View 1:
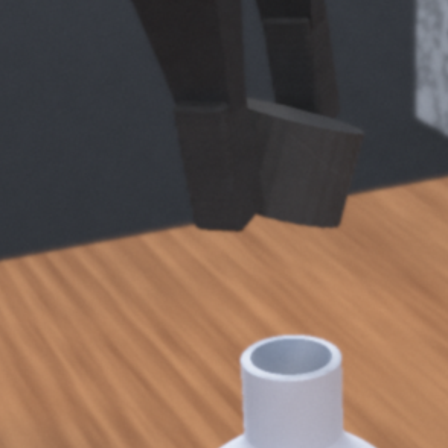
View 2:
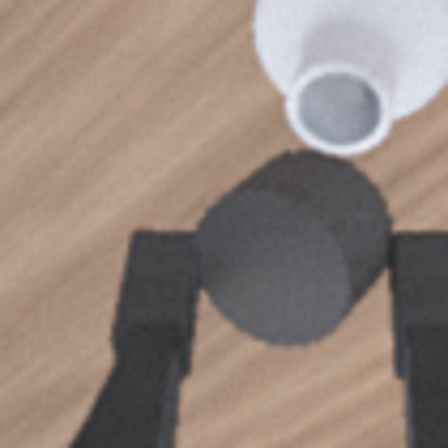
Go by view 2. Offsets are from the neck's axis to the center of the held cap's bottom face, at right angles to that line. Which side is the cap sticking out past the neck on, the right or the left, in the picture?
right
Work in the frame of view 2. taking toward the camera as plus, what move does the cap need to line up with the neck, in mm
+2 mm
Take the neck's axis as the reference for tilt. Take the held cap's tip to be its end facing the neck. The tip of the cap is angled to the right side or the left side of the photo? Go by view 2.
It is angled to the right side.
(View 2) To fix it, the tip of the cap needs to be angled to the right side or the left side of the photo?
It needs to be angled to the left side.
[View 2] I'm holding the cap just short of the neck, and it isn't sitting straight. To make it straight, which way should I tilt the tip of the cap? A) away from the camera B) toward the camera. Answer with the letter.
B
